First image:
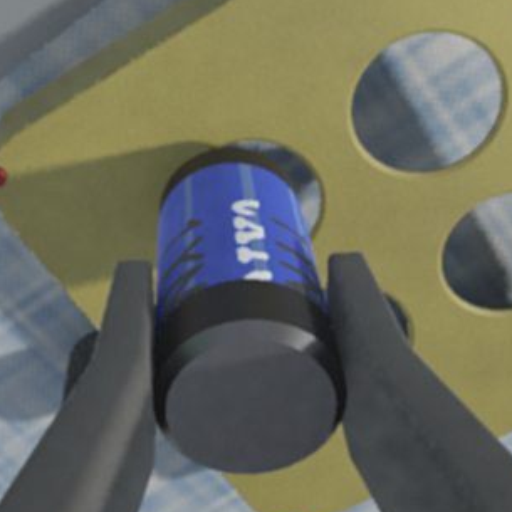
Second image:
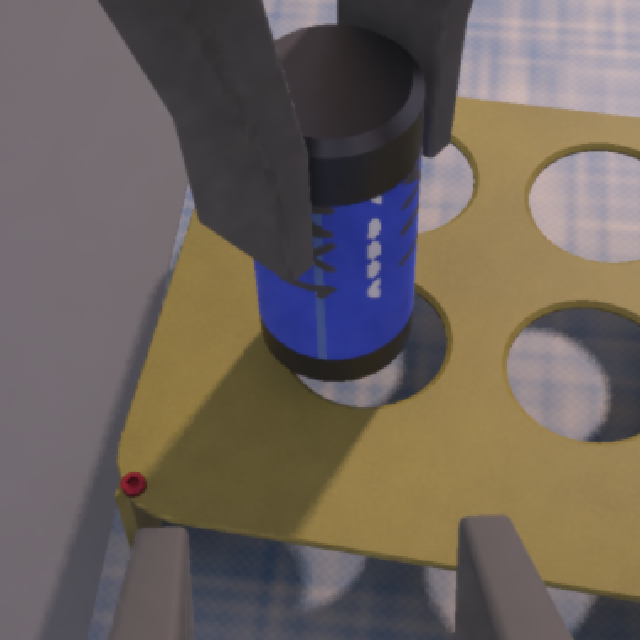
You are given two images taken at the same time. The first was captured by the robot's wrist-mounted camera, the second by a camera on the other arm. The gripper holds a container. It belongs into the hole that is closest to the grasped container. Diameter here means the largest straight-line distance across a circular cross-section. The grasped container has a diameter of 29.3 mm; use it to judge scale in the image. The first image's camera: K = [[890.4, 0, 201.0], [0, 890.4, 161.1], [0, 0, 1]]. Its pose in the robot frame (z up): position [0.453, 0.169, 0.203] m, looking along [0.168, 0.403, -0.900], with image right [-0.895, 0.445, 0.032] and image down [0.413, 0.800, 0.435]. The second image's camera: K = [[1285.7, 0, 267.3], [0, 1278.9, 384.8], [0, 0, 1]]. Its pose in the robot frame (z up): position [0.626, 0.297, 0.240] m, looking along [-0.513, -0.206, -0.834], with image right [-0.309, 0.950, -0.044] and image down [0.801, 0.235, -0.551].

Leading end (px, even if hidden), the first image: (228, 206)
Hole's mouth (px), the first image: (248, 208)
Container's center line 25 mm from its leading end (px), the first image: (235, 268)
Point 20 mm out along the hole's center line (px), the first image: (256, 256)
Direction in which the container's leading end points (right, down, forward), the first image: [-0.02, -0.42, 0.91]
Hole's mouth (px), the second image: (366, 337)
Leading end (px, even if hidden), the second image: (336, 325)
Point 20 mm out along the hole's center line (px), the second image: (368, 275)
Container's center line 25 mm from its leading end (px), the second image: (334, 243)
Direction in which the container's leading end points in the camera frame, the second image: [0.06, 0.55, 0.83]
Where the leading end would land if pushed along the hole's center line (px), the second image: (336, 342)
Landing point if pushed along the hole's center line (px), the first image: (226, 193)

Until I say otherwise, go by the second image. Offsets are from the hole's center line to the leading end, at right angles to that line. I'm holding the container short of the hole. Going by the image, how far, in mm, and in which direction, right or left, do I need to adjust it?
6.0 mm, right

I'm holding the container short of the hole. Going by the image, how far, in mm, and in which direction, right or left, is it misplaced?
6.0 mm, left

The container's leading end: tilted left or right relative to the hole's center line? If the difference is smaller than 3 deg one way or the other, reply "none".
none

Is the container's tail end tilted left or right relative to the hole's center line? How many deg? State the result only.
1 deg left

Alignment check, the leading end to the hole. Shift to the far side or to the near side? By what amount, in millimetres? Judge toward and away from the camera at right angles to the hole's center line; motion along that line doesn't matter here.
1.3 mm to the far side

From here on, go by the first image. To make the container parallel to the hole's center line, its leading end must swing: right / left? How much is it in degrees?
0 deg

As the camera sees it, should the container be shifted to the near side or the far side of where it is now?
the far side

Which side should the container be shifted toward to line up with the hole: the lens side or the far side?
the far side
